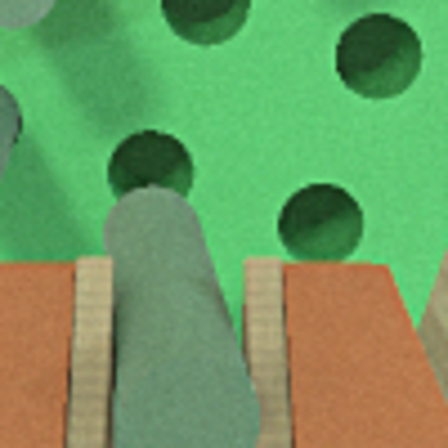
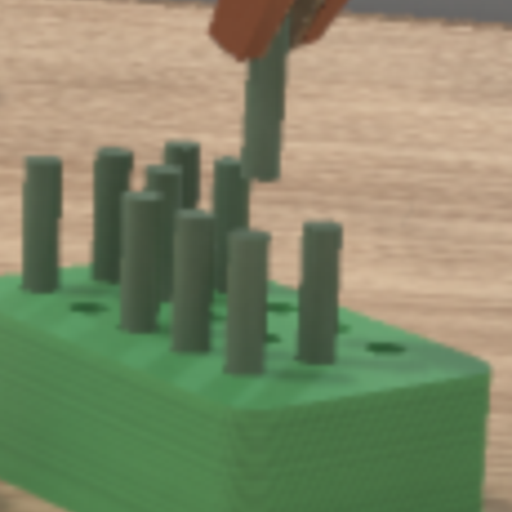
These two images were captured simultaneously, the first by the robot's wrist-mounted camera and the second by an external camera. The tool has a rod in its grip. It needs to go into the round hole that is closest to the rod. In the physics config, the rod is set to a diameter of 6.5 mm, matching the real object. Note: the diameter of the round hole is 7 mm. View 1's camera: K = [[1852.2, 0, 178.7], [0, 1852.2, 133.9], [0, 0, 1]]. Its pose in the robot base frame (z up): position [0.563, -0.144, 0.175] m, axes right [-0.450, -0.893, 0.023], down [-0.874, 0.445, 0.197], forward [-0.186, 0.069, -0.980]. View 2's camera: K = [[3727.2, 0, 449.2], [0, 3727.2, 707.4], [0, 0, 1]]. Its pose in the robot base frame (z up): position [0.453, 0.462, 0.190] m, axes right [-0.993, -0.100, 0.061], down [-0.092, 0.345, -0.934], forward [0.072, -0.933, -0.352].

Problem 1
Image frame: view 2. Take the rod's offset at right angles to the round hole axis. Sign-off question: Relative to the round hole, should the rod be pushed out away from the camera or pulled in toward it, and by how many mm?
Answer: In toward the camera, 0.9 mm
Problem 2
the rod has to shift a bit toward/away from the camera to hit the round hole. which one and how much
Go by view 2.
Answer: toward, 0.9 mm
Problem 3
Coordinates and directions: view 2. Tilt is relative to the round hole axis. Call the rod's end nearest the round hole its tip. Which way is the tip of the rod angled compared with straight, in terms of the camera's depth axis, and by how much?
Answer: Toward the camera, 2°
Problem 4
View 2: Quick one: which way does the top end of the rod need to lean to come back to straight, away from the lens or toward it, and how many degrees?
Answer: Toward the lens, 2°
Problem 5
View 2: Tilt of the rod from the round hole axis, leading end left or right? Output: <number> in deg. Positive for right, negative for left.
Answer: -1
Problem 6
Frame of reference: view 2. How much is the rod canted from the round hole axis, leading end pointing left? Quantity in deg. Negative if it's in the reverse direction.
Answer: 1
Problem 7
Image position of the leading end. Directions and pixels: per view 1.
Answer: (152, 234)
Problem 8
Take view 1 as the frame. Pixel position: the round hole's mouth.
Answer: (150, 173)
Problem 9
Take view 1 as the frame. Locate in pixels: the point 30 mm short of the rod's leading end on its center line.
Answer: (183, 381)
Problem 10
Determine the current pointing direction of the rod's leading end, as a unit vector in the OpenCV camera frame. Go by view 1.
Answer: [-0.07, -0.20, 0.98]
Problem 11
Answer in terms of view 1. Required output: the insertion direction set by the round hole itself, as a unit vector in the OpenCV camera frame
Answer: [-0.02, -0.20, 0.98]
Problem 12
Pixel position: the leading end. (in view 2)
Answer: (259, 177)
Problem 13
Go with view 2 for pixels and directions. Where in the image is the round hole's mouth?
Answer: (261, 338)
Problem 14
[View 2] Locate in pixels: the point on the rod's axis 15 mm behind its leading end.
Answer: (265, 85)
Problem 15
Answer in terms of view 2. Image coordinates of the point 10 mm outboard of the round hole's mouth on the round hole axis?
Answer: (264, 279)
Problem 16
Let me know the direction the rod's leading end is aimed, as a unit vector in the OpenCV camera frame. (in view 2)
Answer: [-0.08, 0.95, 0.31]
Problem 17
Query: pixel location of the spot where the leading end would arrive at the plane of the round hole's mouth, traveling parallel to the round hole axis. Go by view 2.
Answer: (252, 336)
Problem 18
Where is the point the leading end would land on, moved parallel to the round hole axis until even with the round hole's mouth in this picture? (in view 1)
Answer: (149, 151)
